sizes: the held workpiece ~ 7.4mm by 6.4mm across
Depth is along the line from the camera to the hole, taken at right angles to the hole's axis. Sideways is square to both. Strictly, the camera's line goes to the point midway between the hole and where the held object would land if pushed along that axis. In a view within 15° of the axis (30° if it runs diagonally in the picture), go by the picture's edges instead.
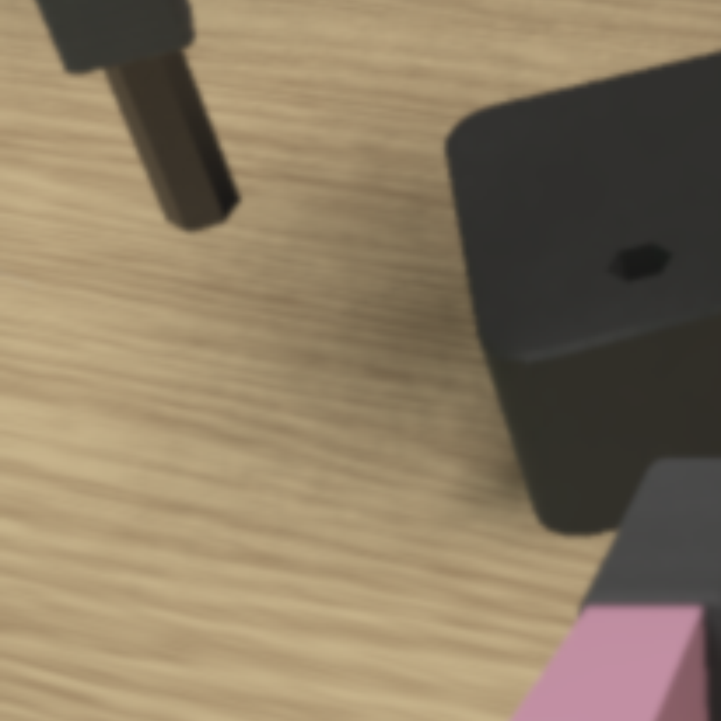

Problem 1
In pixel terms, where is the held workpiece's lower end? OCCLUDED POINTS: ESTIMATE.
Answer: (205, 214)
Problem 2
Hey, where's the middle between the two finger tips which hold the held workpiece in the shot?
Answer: (127, 5)
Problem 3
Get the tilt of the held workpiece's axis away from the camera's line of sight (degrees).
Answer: 59 deg
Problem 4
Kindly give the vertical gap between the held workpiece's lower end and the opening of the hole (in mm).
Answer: 27.6 mm
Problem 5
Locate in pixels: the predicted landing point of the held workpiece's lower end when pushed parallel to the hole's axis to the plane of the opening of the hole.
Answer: (289, 425)
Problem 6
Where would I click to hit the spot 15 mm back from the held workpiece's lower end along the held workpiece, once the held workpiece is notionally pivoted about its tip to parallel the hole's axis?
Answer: (155, 86)
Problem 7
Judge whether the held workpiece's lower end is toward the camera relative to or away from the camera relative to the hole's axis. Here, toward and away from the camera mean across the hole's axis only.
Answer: Toward
